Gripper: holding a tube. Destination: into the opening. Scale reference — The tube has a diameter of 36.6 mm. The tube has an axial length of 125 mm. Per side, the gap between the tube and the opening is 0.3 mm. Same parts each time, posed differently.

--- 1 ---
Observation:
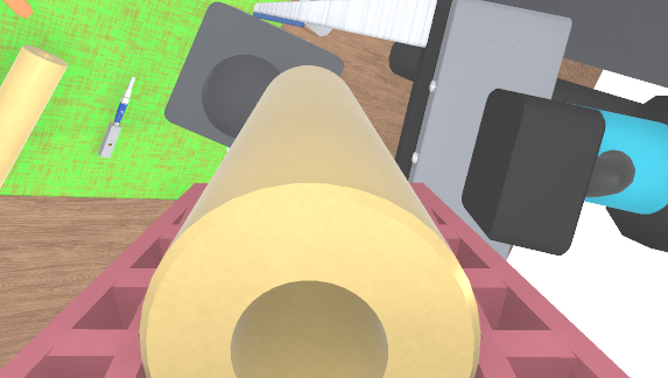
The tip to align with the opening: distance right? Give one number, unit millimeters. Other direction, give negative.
-25.6
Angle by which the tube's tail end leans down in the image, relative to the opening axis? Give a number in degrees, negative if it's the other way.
0

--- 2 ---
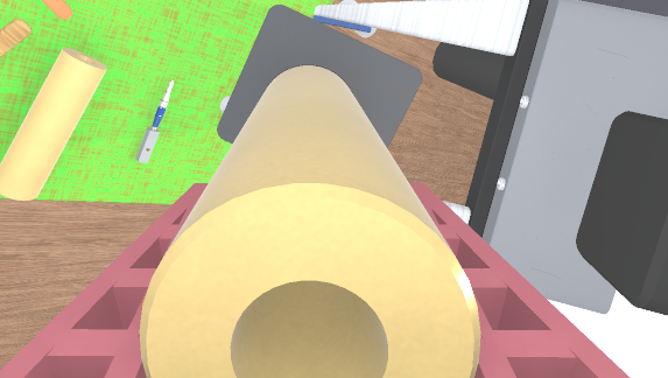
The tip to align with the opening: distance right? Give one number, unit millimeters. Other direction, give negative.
0.0
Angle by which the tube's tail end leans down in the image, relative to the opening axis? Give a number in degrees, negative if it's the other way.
0

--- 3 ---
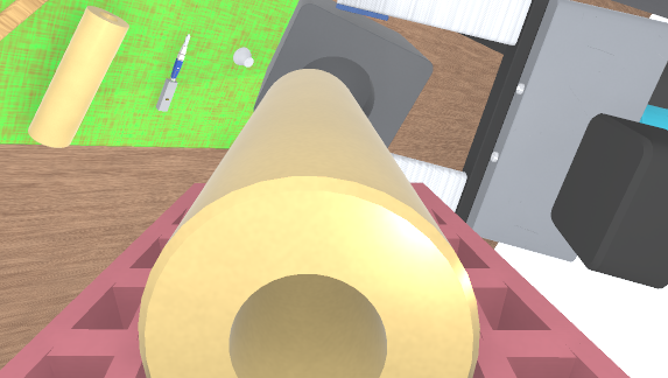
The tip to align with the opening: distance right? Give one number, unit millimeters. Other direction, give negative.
10.2
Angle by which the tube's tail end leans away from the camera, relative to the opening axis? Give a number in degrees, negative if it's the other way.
-10

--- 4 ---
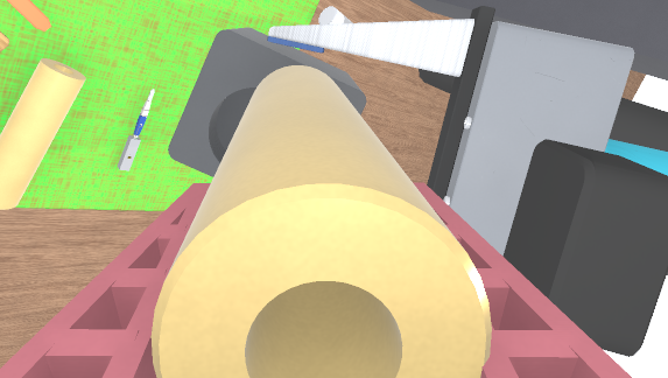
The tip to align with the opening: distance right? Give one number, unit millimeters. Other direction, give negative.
-16.5
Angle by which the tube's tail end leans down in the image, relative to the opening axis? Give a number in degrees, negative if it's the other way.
0

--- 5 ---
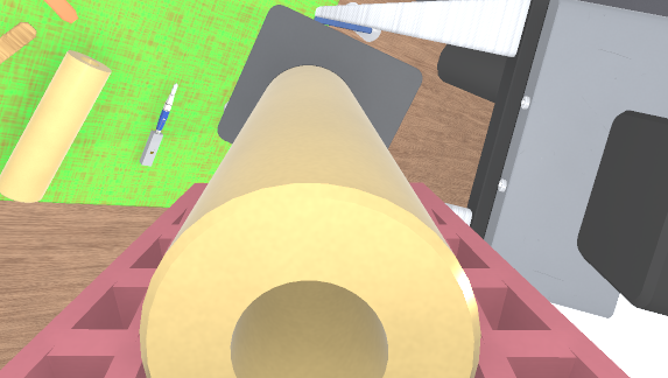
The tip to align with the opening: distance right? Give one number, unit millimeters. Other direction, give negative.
0.0
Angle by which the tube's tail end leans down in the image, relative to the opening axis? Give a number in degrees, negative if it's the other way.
1

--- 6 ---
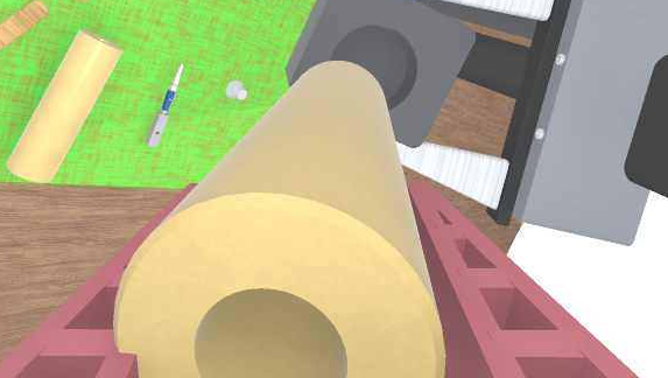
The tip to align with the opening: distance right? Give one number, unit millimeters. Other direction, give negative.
17.7
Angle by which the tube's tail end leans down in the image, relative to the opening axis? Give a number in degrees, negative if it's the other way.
1

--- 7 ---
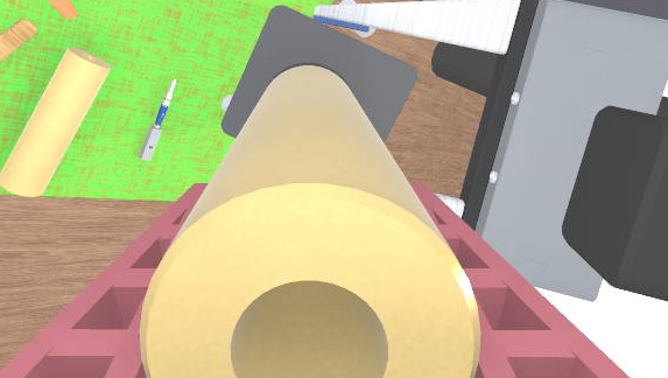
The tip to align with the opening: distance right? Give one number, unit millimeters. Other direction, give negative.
0.1
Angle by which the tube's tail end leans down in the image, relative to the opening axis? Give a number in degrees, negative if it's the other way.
0

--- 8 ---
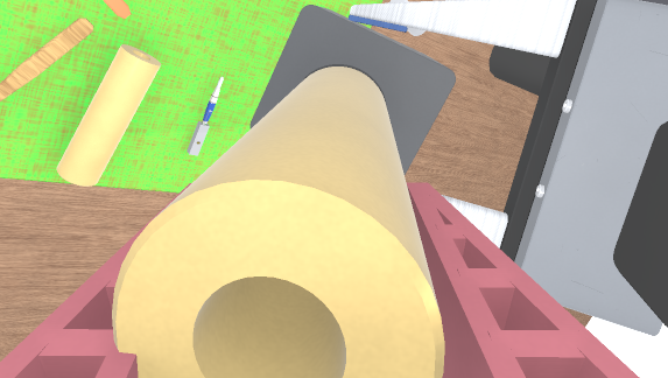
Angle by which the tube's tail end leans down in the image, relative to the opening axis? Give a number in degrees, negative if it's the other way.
-1
